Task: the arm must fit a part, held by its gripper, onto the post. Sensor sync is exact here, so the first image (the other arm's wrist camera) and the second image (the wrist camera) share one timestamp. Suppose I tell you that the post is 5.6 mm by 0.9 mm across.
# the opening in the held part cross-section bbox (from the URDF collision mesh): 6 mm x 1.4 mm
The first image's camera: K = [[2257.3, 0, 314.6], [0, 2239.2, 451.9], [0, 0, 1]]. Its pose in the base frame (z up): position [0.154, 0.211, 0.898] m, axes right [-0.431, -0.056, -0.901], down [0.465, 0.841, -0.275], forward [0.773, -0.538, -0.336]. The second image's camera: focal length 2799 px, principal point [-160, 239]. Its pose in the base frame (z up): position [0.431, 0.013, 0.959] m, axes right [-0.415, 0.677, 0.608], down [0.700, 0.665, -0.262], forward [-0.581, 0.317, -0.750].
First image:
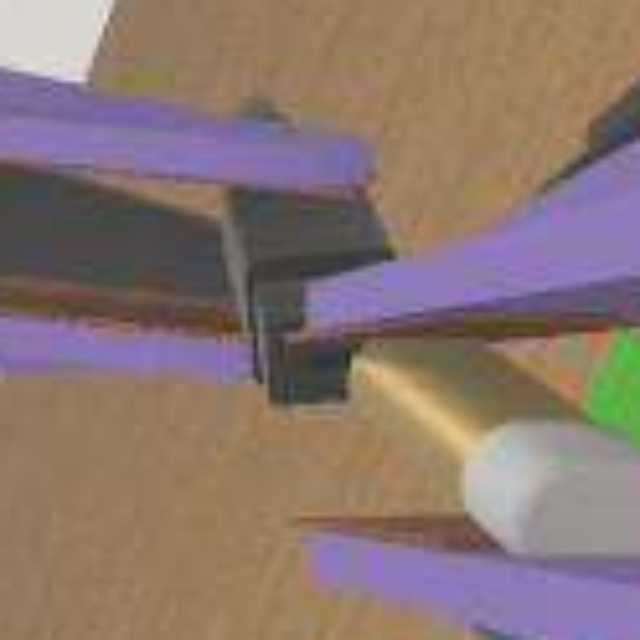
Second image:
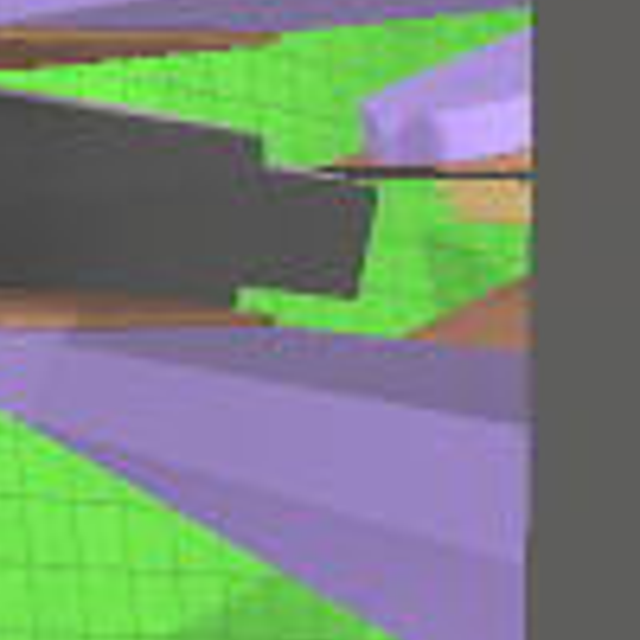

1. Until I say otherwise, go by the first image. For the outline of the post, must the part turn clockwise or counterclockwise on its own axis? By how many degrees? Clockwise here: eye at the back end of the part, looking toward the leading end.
Counterclockwise, 9°
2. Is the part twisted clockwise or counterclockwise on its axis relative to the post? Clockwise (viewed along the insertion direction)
Clockwise
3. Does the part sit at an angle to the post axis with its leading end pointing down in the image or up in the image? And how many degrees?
Down, 6°
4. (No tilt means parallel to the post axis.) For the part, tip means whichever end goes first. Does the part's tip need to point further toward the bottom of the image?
No
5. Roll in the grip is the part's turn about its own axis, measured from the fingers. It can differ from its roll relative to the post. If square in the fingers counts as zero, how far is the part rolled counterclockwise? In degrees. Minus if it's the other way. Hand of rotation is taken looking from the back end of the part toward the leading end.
-9
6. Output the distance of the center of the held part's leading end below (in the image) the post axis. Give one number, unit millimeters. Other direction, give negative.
3.9
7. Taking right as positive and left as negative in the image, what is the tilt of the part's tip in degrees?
-10°
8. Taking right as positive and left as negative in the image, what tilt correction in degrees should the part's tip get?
10°
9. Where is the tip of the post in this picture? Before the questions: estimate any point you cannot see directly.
[349, 319]
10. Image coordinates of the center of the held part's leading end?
[339, 359]
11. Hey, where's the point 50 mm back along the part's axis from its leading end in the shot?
[286, 201]
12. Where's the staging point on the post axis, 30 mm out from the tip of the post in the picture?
[262, 251]
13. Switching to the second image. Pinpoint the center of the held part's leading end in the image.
[313, 228]
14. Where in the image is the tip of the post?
[327, 173]
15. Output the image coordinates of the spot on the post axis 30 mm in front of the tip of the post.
[19, 170]
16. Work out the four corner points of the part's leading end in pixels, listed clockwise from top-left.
[268, 158], [384, 186], [360, 303], [246, 268]
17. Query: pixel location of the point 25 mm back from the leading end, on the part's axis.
[21, 188]
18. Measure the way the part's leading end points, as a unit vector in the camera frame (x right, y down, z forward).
[0.85, 0.10, 0.51]
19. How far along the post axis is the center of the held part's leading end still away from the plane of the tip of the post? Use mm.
1.5 mm
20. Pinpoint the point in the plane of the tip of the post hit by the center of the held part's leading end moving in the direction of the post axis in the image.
[327, 228]
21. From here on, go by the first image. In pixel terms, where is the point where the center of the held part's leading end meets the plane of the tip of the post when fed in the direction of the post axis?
[344, 363]
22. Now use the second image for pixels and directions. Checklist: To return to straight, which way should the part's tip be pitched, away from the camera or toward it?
The tip should be pitched 9° away from the camera.
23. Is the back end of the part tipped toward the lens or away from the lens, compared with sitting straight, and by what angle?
Away from the lens, 9°
